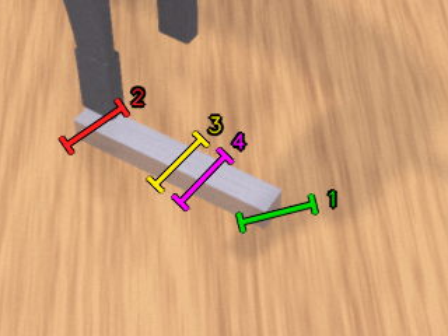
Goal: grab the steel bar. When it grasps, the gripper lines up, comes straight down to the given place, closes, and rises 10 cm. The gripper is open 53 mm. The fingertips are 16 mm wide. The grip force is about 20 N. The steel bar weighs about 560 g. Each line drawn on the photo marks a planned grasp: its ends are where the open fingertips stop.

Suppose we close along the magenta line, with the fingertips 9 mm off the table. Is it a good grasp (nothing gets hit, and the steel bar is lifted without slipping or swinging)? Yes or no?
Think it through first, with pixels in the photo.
Open fingertips: (180, 202) and (225, 155)
Way in: clear.
The fingers overlap it by 11 mm from their tips.
Width at the pads: 23 mm
Once gripped, the pads press on it head-on.
Weight: about 560 g
Center of mass: (175, 163), 24 mm horizontally from the middle of where it's gripped
The pads can hold that.
Answer: Yes
